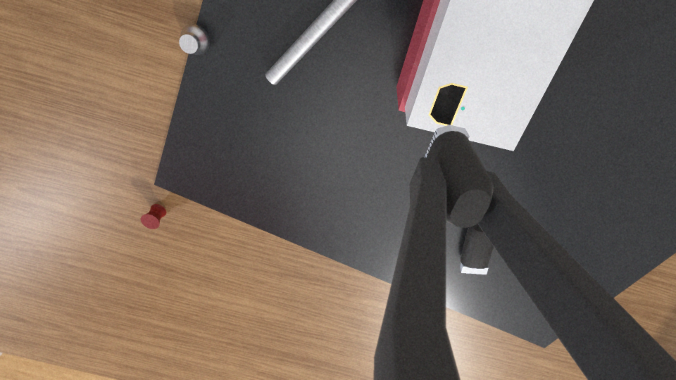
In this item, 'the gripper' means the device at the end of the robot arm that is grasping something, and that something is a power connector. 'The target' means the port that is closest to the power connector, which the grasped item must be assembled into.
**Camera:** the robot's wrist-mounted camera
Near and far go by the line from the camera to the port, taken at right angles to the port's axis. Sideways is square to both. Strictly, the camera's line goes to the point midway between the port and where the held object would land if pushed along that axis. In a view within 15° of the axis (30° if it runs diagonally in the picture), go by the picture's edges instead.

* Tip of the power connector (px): (442, 146)
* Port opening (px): (446, 104)
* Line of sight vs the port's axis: 24°
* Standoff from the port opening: 43.6 mm
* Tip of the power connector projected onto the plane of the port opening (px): (432, 108)
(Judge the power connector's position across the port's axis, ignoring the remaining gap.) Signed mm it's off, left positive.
7.3 mm
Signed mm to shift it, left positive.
-7.3 mm
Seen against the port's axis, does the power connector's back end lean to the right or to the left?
Right
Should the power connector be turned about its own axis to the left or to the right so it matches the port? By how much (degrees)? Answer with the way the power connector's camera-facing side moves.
2° left
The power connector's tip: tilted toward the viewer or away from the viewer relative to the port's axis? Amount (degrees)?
2° toward
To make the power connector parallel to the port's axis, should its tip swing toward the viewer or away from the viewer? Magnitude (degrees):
2° away
